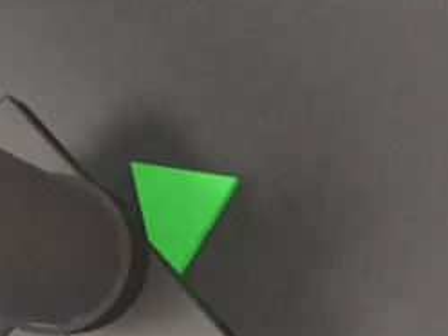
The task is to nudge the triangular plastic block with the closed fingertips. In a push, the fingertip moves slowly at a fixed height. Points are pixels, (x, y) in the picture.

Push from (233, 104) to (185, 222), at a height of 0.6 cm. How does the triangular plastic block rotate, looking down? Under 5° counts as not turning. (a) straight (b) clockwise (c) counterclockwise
b
